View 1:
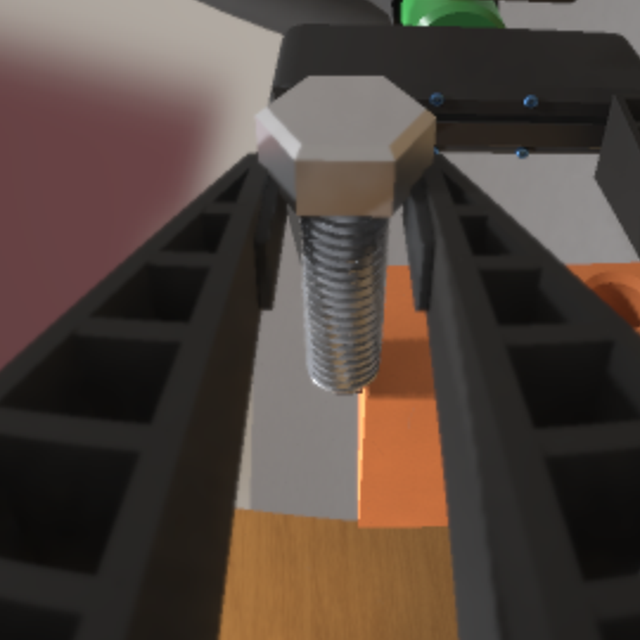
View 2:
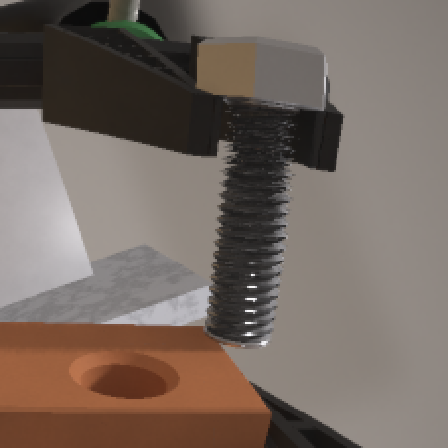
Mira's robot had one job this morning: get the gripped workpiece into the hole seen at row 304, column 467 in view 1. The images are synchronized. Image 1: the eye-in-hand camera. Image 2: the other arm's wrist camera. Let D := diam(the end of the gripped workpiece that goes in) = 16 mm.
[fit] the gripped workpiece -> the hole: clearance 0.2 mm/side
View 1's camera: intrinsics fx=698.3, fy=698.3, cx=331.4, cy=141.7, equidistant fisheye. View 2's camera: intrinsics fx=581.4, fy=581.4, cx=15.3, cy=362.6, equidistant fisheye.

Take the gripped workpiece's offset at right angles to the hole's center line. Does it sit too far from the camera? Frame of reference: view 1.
No.

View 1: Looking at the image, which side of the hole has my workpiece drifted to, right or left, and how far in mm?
Left, 26 mm
